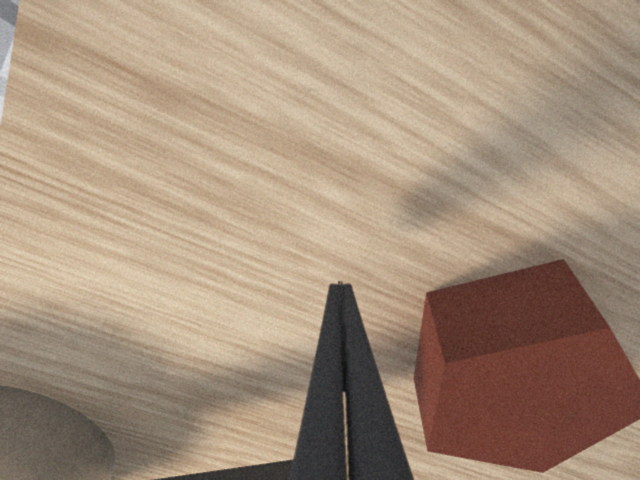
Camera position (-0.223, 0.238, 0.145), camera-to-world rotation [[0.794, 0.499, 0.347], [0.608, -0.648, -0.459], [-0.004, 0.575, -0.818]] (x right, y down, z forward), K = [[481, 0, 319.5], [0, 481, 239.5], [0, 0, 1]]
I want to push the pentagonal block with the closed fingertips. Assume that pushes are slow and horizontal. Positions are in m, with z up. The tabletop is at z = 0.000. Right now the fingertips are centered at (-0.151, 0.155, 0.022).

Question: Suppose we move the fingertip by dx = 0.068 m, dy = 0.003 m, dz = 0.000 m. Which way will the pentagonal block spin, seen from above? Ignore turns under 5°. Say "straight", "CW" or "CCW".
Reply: straight

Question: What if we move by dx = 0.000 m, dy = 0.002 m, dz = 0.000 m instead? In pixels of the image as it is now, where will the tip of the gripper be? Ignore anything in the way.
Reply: (344, 292)

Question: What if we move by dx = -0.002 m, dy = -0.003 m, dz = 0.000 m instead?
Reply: (330, 298)
